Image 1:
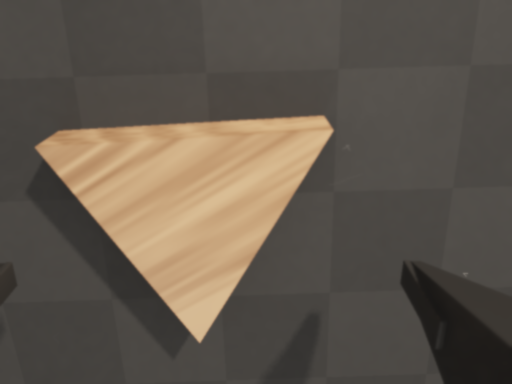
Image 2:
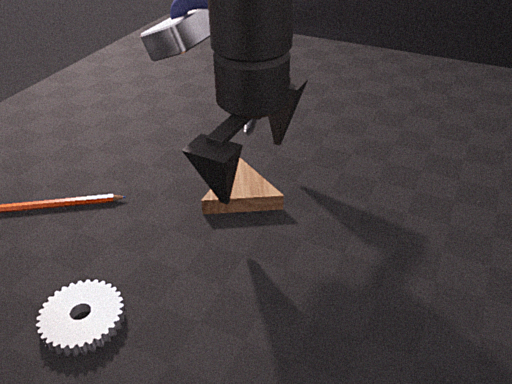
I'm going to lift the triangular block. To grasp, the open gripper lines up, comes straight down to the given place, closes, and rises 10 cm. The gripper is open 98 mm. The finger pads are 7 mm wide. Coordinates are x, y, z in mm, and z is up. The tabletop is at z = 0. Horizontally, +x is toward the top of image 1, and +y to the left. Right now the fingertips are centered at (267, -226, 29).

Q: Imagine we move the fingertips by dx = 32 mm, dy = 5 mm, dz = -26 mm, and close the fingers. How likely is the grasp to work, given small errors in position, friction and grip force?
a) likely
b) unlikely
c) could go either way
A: a
